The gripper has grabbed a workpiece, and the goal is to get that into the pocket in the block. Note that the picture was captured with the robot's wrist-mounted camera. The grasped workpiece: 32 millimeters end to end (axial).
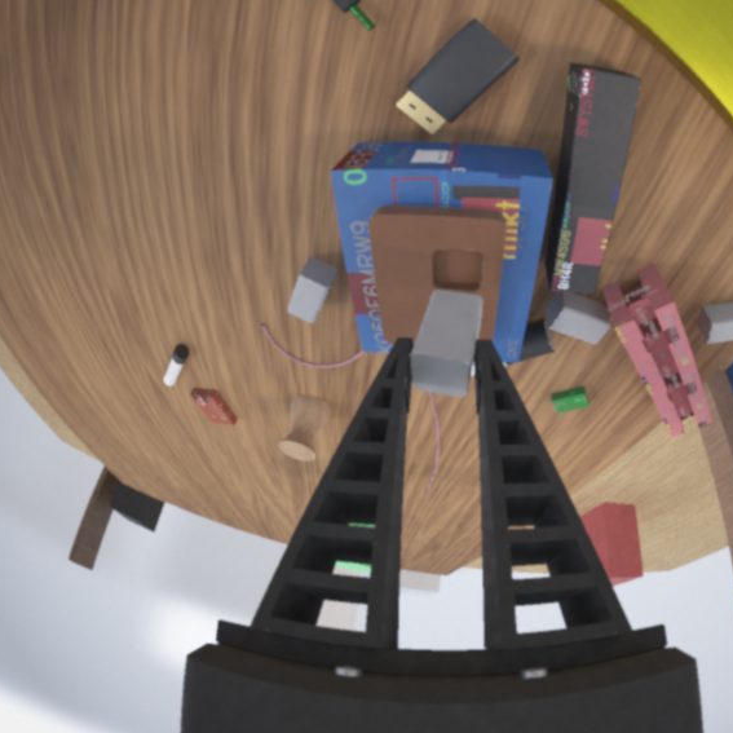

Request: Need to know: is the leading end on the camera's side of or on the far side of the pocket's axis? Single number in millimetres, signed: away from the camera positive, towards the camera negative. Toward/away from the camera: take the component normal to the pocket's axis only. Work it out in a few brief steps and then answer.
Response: Leading end at [456, 311], pocket at [458, 271]
Gap along the axis ≈ 20.9 mm
Pushed straight in, it lands at [460, 278]
Its miss has a component of 6.6 px away from the camera
Scale that way ≈ 1.94 px/mm
Offset = 6.6 / 1.94 = 3.4 mm
Answer: 3.4
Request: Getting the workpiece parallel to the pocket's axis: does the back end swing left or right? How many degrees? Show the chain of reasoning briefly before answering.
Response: Leading end at [456, 311]
30 mm back along its center line: [440, 371]
If it were straight, that would be at [450, 372]
The difference has a component of 9.5 px left
At about 3.09 px/mm, that's 9.5 / 3.09 = 3.1 mm
Its back end leans asin(3.1 / 30) = 6° that way, so its leading end points right
Answer: right, 6 degrees
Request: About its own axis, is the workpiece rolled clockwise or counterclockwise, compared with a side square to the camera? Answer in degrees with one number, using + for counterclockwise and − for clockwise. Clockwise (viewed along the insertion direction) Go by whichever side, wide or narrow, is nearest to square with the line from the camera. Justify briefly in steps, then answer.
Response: Across its leading end, its midline runs from [432, 307] to [481, 314]
Square to the camera, that would run from [432, 304] to [480, 317]
So it's rolled about 9° counterclockwise
Answer: 9
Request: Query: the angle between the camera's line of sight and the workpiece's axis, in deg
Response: 42 degrees
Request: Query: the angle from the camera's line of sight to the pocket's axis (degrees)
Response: 35 degrees
